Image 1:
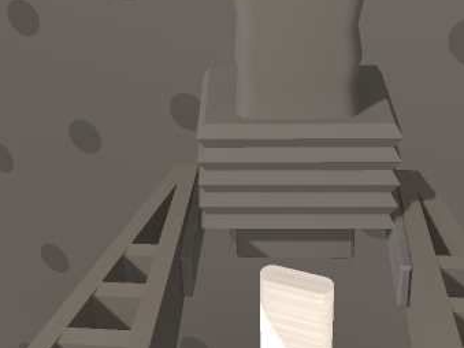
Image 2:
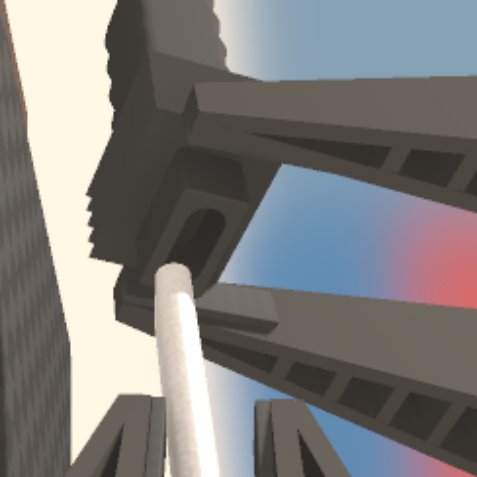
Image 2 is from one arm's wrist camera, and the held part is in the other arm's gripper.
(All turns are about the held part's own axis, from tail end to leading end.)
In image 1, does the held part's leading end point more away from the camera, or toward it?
Away
